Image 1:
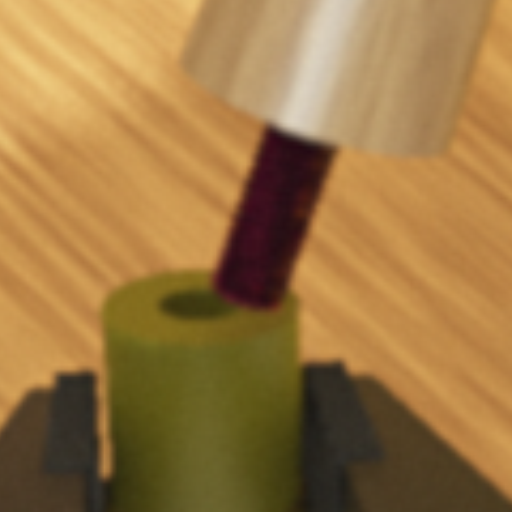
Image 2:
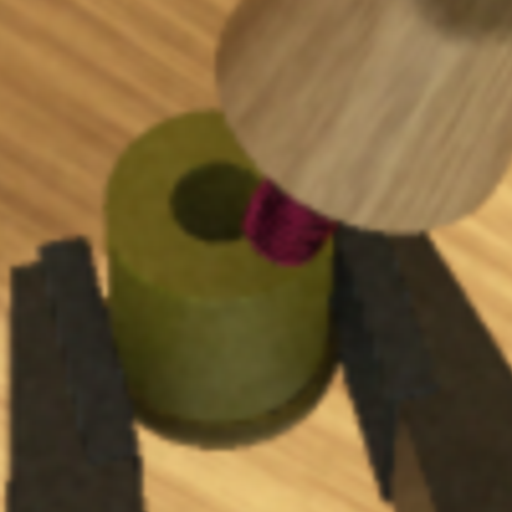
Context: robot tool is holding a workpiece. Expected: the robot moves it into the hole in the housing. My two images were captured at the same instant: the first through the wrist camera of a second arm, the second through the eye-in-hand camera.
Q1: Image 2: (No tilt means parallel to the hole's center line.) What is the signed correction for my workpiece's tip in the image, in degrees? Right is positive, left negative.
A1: 18°
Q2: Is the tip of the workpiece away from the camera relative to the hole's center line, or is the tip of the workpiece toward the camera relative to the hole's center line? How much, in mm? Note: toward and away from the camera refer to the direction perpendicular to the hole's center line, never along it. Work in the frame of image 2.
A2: Toward, 6 mm
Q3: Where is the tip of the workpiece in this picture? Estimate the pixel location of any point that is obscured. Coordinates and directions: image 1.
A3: (245, 294)
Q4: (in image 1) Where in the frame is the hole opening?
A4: (200, 303)
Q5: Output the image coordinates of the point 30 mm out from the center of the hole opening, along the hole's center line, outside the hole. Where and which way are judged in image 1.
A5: (193, 19)
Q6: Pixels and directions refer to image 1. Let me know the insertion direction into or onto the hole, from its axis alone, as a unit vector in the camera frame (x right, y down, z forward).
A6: [0.04, 0.93, 0.37]
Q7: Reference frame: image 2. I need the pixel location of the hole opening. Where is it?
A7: (219, 202)
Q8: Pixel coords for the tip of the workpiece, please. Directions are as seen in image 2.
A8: (282, 231)
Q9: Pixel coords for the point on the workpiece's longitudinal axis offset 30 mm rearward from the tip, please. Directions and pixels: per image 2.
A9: (405, 35)
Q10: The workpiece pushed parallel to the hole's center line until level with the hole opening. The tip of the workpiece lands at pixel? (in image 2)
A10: (281, 253)
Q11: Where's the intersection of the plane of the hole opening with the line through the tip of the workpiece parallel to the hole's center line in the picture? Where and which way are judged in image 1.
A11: (246, 327)
